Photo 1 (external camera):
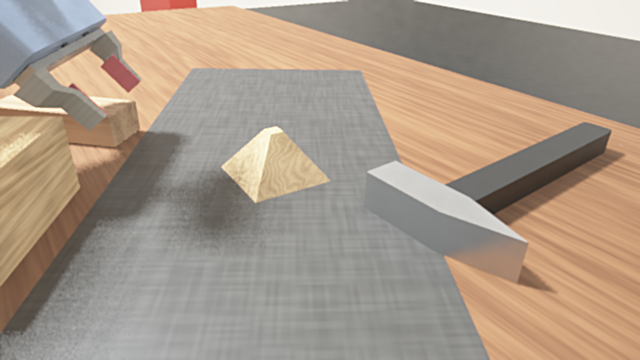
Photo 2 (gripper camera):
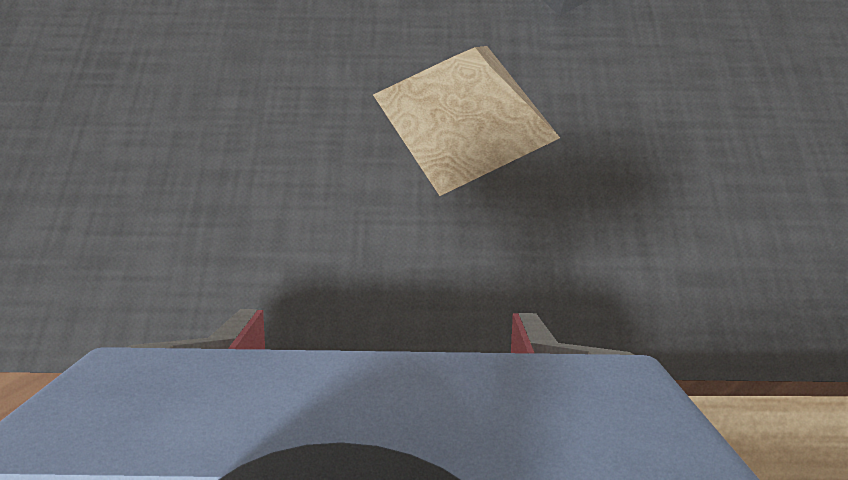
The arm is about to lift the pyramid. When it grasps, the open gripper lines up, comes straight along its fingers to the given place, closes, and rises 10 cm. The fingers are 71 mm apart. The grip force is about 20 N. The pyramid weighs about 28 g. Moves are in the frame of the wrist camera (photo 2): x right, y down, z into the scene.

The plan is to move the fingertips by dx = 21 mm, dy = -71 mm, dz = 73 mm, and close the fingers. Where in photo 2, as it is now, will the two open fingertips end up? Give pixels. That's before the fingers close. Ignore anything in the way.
[364, 131] and [538, 134]

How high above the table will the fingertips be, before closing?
10 mm

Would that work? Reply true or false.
false
